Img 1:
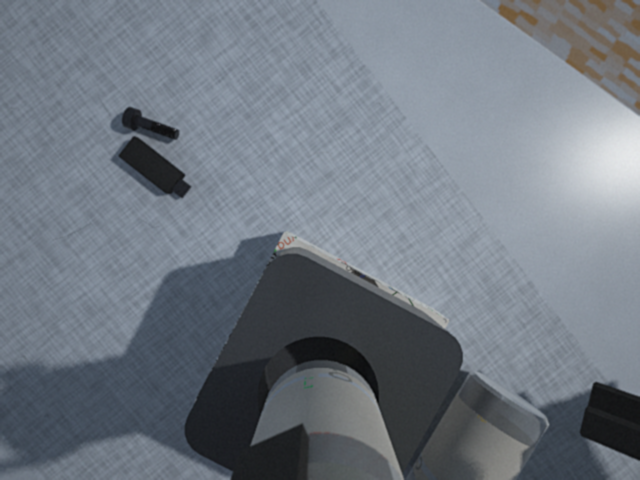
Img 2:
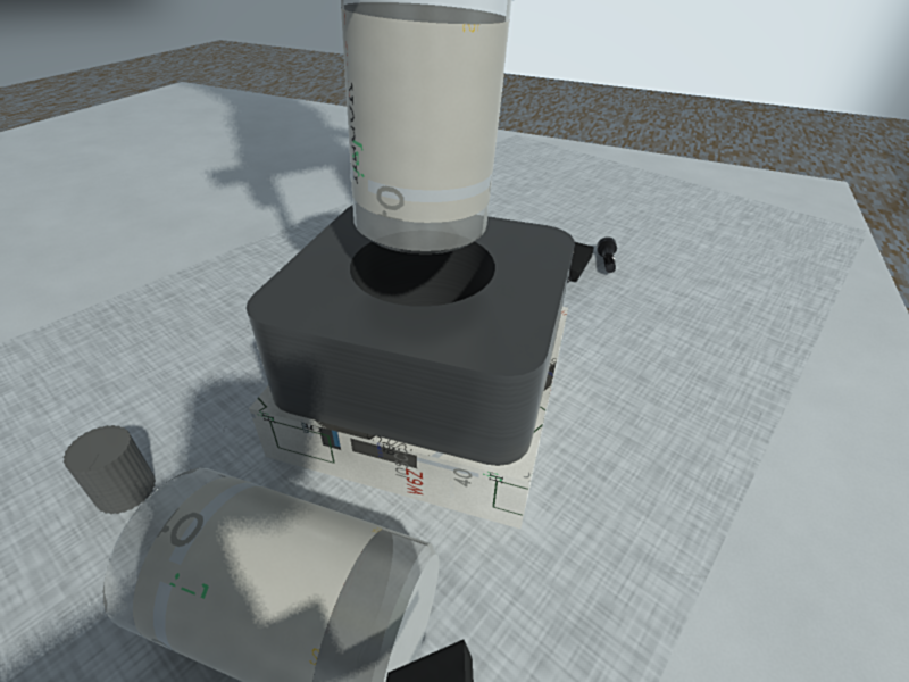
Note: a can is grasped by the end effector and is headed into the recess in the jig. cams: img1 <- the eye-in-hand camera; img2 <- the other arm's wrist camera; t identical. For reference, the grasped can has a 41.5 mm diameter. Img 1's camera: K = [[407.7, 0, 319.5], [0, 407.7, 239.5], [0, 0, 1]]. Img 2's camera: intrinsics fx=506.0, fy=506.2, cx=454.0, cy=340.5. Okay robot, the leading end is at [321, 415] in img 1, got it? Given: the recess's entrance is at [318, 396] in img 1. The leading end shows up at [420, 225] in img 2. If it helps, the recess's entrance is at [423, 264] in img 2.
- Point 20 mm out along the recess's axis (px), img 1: [319, 421]
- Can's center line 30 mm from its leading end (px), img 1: [321, 460]
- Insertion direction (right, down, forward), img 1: [-0.02, -0.05, 1.00]
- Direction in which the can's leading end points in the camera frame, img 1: [0.00, 0.00, 1.00]
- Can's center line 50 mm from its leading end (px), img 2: [425, 44]
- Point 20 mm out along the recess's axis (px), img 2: [421, 208]
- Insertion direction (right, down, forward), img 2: [-0.02, 0.77, 0.64]
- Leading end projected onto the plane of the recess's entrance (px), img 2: [421, 265]
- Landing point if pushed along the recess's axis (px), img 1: [320, 397]
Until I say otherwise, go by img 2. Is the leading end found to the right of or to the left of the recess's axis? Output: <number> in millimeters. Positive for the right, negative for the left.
-0.5
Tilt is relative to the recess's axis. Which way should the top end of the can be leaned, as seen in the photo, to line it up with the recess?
Left
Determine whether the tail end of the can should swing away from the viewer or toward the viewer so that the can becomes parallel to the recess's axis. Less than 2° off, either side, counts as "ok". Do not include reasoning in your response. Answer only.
ok
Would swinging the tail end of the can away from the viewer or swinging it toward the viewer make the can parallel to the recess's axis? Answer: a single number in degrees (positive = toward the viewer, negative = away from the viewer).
1
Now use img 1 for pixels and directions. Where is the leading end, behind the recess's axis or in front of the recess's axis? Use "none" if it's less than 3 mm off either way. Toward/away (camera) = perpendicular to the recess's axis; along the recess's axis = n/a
none
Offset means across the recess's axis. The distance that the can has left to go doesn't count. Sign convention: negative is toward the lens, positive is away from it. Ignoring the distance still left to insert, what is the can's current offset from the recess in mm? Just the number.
0.6
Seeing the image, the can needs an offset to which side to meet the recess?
The left
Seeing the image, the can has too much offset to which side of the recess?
The right
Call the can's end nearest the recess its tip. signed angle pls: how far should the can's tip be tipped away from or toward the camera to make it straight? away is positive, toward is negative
-3°
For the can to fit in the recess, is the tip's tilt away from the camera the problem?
Yes
